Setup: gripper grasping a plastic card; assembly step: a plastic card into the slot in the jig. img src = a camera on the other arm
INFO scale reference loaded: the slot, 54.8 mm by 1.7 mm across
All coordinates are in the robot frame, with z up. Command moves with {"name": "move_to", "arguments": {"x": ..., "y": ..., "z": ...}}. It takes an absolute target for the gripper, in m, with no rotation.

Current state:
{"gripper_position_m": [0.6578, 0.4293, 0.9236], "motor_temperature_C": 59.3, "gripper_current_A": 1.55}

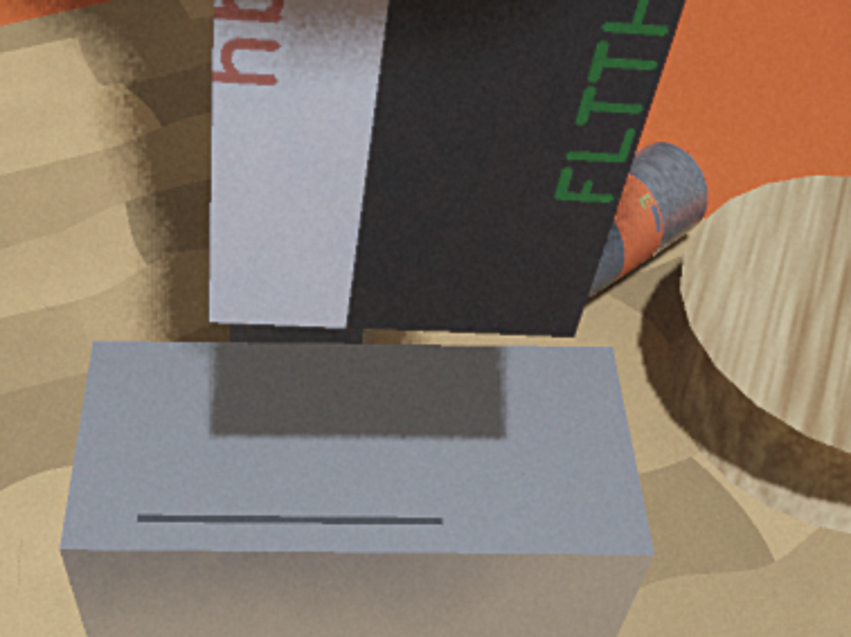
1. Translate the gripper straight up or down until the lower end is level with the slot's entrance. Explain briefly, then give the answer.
Now at [0.6578, 0.4293, 0.9236]
Move by [0.0000, 0.0000, -0.0462]
x: 0.6578 + 0.0000 = 0.6578
y: 0.4293 + 0.0000 = 0.4293
z: 0.9236 - 0.0462 = 0.8774
Answer: {"name": "move_to", "arguments": {"x": 0.6578, "y": 0.4293, "z": 0.8774}}
